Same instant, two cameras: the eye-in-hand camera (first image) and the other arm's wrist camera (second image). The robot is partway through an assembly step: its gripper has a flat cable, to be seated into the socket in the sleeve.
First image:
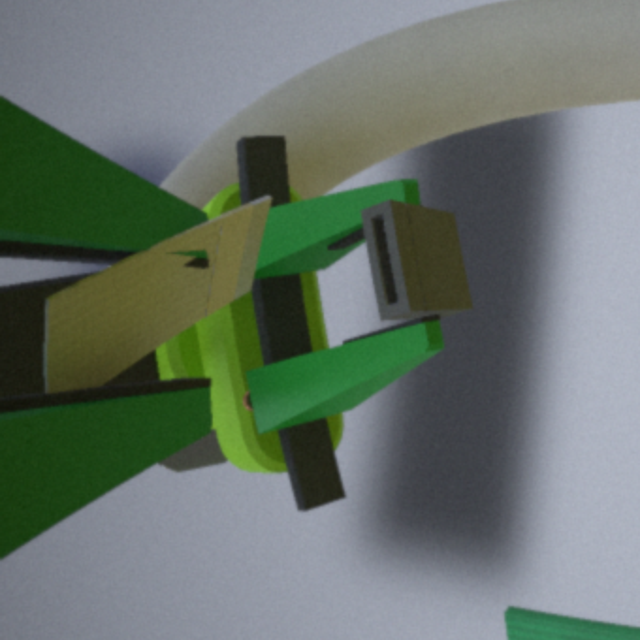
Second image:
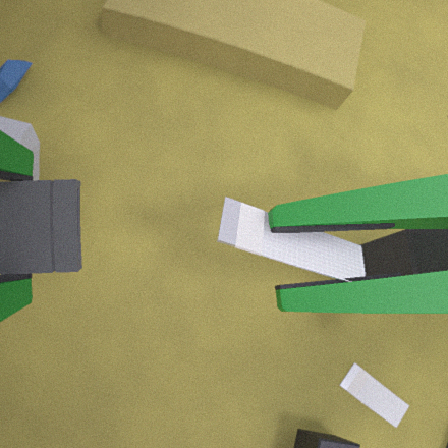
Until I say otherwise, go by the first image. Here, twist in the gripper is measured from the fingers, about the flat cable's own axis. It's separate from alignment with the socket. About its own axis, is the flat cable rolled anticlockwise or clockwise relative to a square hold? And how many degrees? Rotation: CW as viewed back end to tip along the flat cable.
29 degrees clockwise
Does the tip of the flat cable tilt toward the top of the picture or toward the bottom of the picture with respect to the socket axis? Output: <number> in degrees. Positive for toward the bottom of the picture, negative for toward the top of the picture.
-18
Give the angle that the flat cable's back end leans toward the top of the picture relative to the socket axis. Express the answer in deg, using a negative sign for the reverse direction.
-18
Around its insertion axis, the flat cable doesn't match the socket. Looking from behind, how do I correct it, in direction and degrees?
Counter-clockwise by 42°
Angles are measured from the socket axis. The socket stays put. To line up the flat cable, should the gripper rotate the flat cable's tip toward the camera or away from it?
Rotate the tip 7° toward the camera.
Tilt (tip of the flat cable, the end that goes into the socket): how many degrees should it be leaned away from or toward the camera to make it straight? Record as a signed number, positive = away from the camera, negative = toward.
-7°
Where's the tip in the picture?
(258, 243)
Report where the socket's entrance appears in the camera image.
(384, 259)
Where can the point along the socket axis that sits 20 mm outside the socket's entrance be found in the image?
(309, 254)
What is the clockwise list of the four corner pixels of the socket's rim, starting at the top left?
(372, 218), (381, 215), (397, 302), (387, 305)
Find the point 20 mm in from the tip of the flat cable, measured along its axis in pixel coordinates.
(158, 296)
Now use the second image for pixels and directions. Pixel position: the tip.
(221, 218)
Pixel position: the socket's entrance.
(78, 225)
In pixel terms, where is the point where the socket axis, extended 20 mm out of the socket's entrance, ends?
(169, 222)
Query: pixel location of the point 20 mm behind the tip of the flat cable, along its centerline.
(301, 245)
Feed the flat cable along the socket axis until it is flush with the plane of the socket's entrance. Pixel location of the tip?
(78, 221)
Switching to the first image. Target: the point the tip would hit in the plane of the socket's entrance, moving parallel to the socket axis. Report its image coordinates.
(385, 254)
